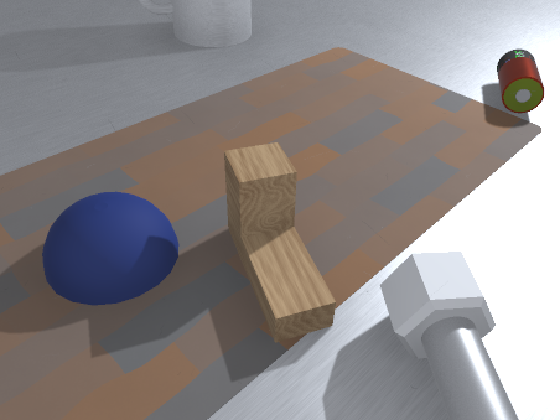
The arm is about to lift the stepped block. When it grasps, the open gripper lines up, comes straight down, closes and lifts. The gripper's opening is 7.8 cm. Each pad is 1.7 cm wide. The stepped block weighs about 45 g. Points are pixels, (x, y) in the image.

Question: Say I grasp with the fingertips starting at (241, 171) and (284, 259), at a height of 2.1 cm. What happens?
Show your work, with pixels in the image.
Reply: Way in: clear.
The fingers overlap it by 3.3 cm from their tips.
Width at the pads: 2.8 cm
Once gripped, the pads press on it head-on.
Weight: about 45 g
Center of mass: (269, 231), 1.6 cm horizontally from the middle of where it's gripped
The pads can hold that.
Answer: It's held firmly, and lifts cleanly.
